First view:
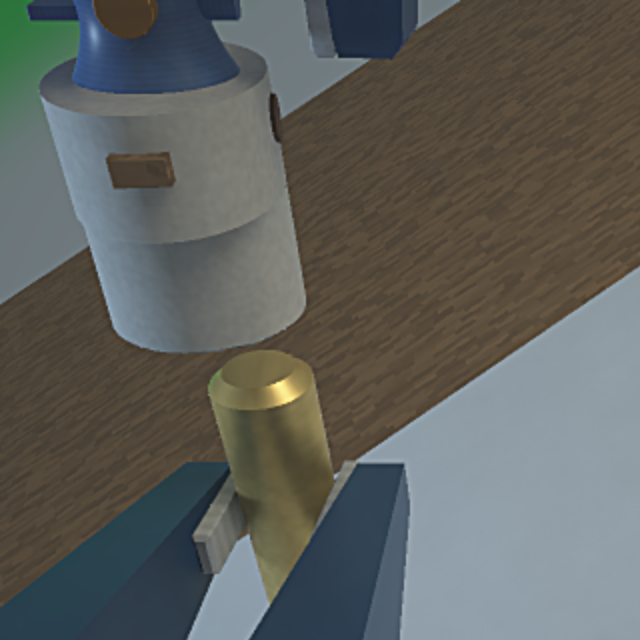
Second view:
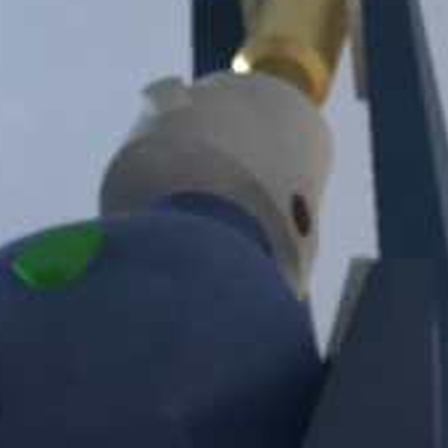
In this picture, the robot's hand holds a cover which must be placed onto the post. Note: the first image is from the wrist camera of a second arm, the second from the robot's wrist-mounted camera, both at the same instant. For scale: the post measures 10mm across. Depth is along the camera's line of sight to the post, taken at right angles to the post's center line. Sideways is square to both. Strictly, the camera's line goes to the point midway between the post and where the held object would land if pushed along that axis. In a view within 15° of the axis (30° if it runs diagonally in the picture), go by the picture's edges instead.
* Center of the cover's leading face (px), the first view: [212, 311]
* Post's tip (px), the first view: [258, 368]
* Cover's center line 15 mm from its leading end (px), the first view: [174, 145]
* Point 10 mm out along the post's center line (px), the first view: [235, 276]
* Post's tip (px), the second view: [279, 84]
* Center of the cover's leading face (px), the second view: [251, 144]
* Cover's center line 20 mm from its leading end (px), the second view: [204, 249]
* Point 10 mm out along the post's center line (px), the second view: [260, 133]
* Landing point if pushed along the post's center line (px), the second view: [266, 107]
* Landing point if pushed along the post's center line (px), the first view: [231, 382]
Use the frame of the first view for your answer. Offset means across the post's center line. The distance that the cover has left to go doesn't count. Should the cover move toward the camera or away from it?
away
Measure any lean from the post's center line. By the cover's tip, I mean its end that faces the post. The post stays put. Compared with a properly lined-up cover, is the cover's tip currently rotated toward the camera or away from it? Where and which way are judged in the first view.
The tip is rotated 2.8° toward the camera.
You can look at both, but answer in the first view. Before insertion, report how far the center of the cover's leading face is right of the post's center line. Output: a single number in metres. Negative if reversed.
-0.003
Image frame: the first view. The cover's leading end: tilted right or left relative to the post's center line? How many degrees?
1.7° left
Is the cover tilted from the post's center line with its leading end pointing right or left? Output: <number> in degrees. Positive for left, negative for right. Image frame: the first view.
1.7
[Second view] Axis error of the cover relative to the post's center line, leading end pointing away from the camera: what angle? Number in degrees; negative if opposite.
3.1
